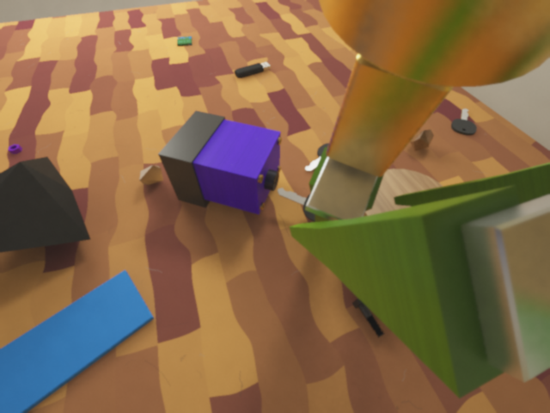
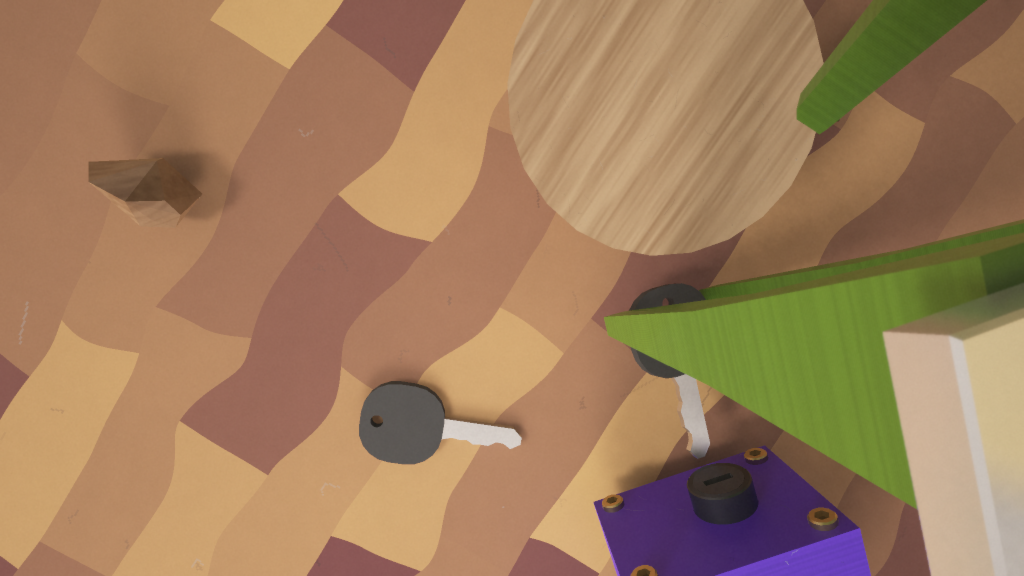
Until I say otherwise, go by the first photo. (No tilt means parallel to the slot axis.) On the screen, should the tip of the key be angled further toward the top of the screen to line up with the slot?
No

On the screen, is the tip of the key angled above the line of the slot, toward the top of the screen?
Yes

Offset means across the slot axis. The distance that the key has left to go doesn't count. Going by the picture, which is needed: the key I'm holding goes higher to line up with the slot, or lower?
higher

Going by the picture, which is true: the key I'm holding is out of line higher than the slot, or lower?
lower

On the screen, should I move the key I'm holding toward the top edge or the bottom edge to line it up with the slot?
top

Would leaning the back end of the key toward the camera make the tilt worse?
No

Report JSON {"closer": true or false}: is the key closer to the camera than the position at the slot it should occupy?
{"closer": false}

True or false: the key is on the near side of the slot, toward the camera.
False
